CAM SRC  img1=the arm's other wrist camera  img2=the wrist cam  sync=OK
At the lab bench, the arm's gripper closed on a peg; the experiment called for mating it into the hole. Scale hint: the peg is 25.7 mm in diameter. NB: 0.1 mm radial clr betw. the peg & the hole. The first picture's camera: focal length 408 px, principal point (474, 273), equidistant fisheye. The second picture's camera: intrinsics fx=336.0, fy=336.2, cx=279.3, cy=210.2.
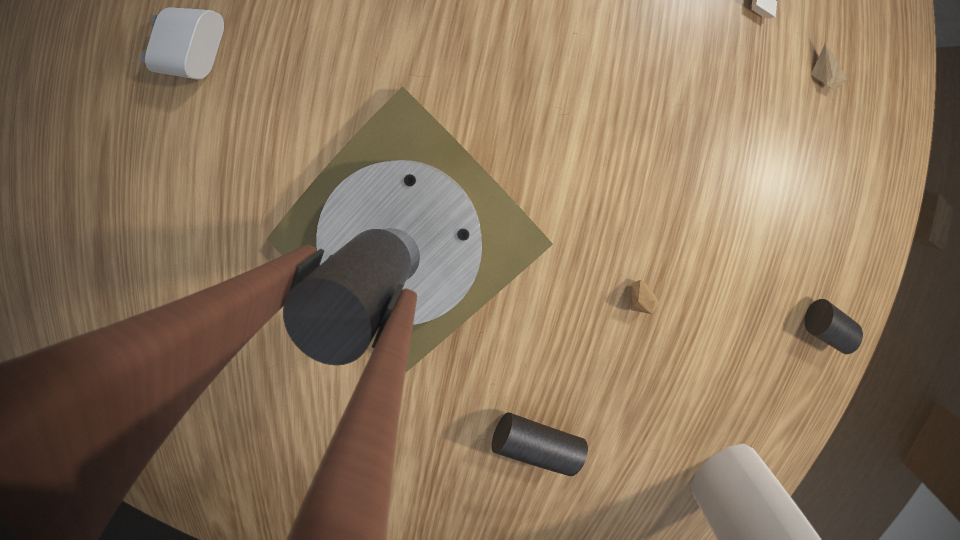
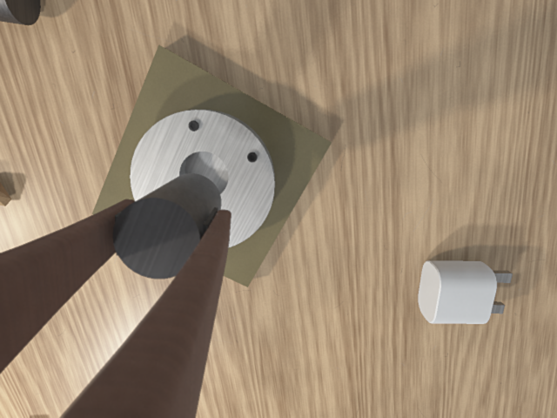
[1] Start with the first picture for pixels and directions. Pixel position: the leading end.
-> (378, 261)
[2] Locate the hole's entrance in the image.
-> (391, 256)
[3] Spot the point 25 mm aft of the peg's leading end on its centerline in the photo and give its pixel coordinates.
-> (357, 286)
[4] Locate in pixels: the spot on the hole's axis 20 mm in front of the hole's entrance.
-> (382, 269)
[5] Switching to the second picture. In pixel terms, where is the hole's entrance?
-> (203, 176)
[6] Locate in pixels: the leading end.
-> (192, 201)
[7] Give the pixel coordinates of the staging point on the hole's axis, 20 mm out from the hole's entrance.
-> (194, 184)
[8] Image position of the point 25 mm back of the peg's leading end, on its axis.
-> (179, 216)
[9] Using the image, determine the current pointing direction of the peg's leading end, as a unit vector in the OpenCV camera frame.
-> [-0.04, -0.24, 0.97]
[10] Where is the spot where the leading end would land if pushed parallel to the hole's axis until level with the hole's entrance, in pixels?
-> (206, 186)
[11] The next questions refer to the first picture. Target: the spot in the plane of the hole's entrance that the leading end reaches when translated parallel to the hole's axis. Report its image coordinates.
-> (392, 243)
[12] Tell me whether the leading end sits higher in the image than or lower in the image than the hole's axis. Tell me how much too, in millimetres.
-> 6 mm higher
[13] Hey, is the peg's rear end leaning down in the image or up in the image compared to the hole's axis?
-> Down
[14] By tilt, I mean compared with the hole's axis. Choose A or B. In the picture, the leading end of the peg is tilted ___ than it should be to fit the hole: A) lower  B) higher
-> B
